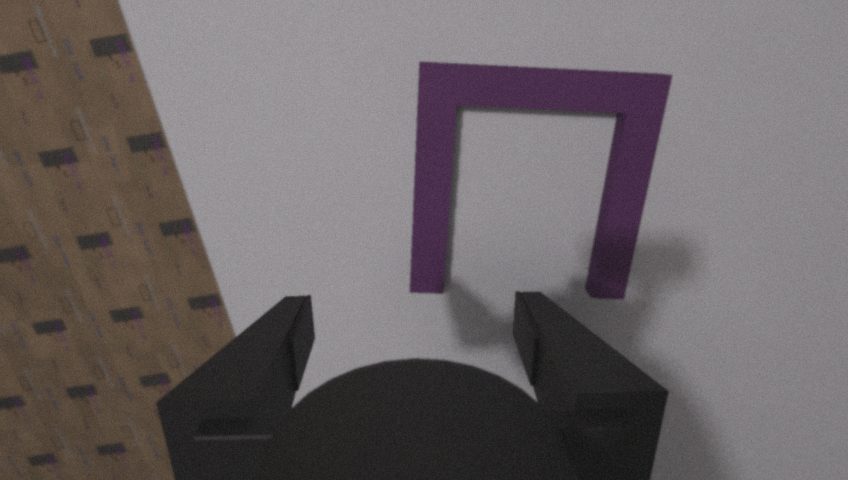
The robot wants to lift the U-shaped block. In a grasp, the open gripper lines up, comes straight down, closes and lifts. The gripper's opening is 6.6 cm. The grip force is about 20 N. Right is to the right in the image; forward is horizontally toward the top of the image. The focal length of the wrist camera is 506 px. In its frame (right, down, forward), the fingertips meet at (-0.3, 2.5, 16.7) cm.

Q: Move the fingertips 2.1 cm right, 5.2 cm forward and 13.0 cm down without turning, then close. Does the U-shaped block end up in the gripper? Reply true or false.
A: false
